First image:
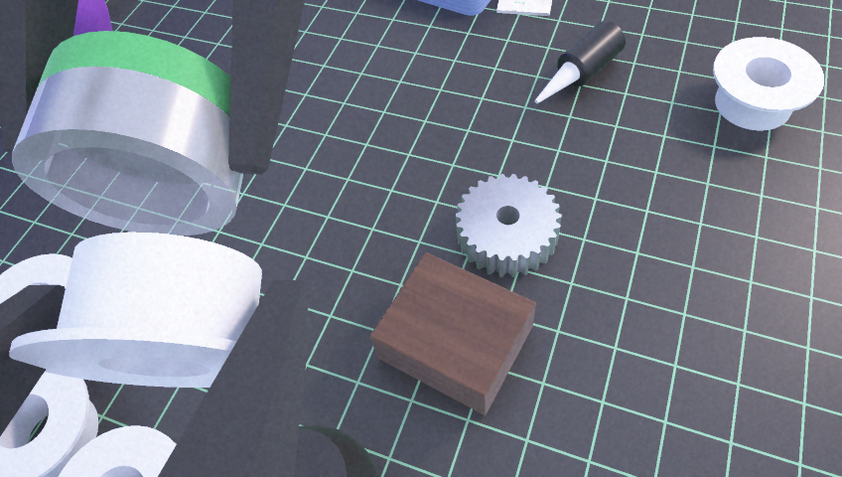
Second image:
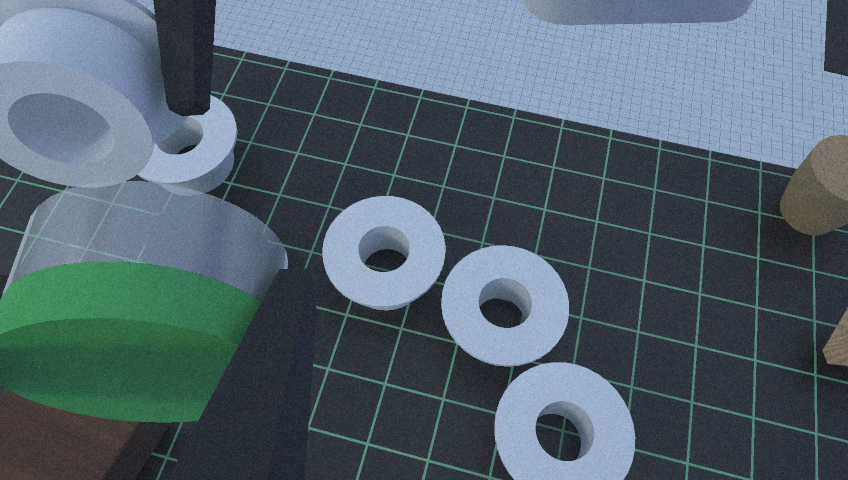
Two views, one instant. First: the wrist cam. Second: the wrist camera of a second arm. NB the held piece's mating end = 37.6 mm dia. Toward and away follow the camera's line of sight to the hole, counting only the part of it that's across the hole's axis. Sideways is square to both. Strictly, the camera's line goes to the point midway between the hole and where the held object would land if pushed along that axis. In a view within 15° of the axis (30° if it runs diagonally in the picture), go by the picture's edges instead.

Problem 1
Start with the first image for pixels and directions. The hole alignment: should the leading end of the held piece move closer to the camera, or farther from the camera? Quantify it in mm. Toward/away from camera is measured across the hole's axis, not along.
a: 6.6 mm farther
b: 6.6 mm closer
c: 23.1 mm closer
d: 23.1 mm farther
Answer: d
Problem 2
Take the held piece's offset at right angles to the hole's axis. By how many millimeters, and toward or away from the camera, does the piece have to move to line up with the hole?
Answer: 23.1 mm away from the camera.
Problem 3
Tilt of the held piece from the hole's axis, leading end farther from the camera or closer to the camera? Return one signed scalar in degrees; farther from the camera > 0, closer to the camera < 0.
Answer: -2
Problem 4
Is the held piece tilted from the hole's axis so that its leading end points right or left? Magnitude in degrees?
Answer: Left, 4°
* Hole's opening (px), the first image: (130, 190)
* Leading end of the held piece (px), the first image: (172, 265)
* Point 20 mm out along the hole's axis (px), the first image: (109, 262)
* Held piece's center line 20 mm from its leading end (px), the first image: (157, 358)
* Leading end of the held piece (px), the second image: (62, 130)
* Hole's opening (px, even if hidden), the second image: (165, 256)
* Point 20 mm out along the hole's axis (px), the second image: (180, 184)
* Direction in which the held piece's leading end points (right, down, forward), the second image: [0.09, 0.79, -0.61]
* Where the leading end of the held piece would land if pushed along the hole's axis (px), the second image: (27, 227)
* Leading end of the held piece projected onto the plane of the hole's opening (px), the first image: (196, 162)
